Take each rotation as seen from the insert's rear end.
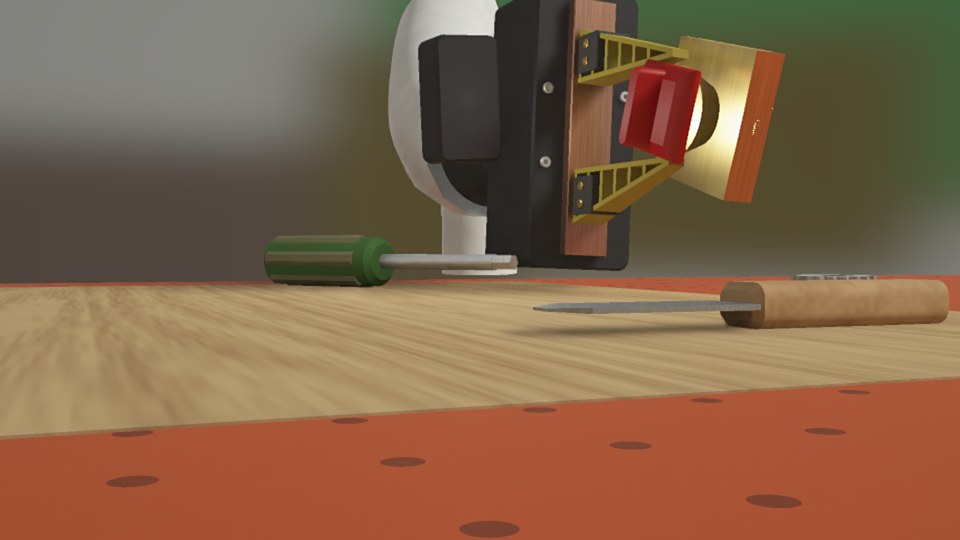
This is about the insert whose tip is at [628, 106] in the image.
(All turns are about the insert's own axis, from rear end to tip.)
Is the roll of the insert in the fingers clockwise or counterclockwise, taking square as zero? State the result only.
counterclockwise
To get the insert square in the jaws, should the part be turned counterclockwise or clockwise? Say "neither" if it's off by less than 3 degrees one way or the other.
clockwise
